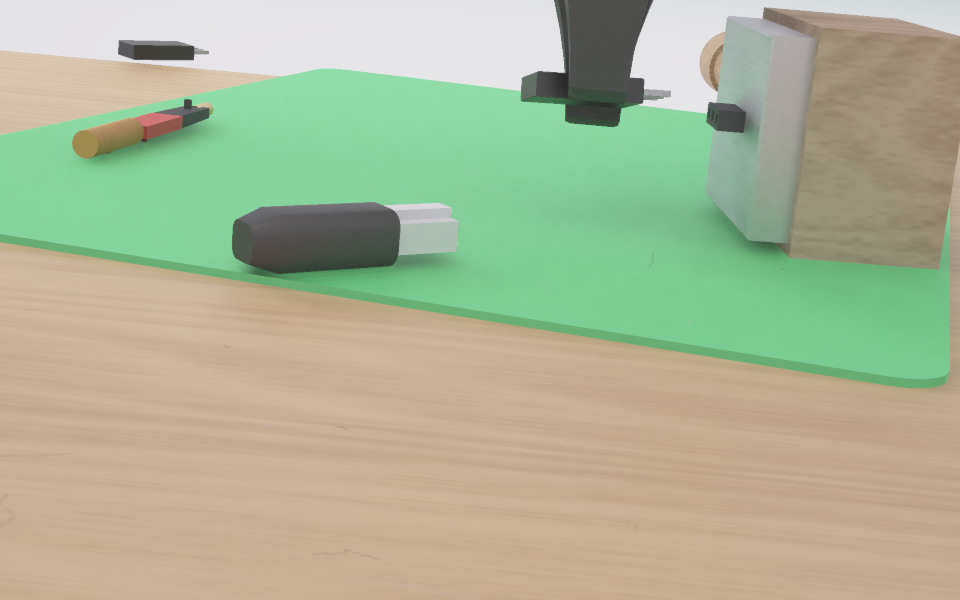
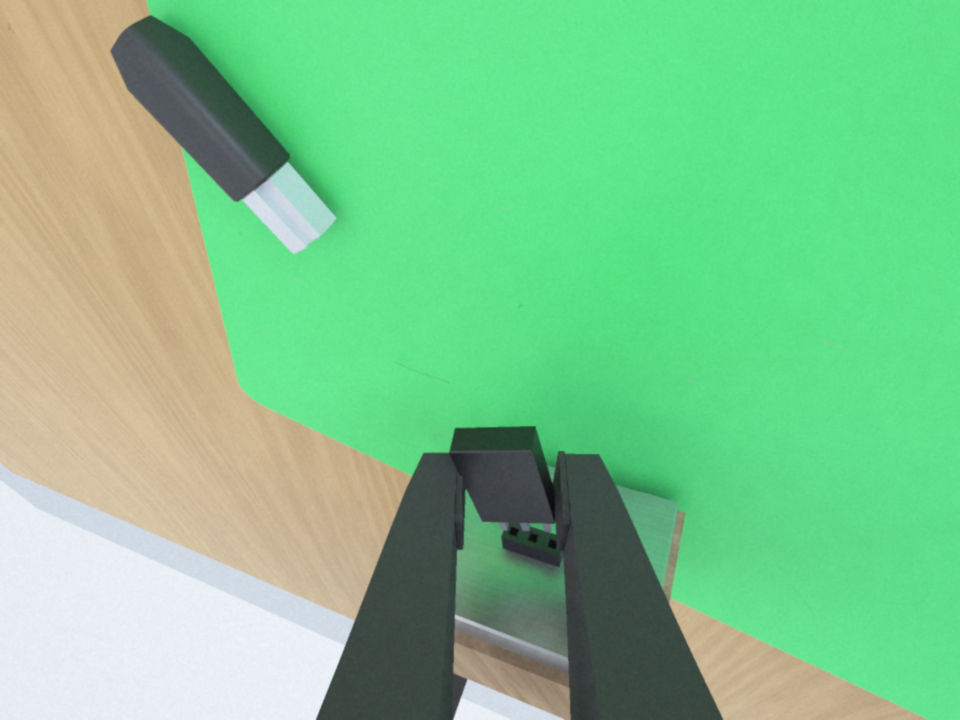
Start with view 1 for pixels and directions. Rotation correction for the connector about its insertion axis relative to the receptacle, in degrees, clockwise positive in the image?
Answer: +12.4
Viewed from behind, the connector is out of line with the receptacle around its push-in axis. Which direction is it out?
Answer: Counterclockwise
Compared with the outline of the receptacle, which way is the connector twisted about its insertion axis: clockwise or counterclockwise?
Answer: It's twisted counterclockwise.
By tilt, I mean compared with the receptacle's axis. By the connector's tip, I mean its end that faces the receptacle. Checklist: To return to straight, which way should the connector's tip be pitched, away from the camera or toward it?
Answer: The tip should be pitched 9.5° toward the camera.
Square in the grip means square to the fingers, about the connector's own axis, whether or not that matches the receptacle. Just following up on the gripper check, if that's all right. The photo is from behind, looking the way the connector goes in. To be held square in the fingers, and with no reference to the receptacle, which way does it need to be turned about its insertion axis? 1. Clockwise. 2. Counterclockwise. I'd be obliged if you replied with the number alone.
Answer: 2
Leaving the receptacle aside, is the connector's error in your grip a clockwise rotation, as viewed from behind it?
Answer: Yes
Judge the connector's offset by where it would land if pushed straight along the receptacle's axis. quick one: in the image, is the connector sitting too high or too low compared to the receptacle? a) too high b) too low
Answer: a
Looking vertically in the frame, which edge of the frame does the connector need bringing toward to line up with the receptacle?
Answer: The bottom edge
